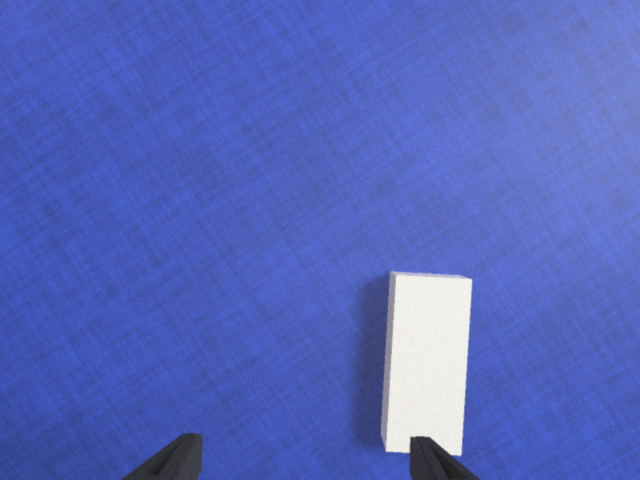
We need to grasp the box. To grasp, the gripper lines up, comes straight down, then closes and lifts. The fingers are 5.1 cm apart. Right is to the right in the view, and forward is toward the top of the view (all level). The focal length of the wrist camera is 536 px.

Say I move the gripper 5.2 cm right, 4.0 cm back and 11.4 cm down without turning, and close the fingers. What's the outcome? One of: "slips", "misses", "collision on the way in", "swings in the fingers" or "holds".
holds

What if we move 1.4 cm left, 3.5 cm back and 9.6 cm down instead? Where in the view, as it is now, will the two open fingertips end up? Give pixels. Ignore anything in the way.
(219, 440) and (339, 442)
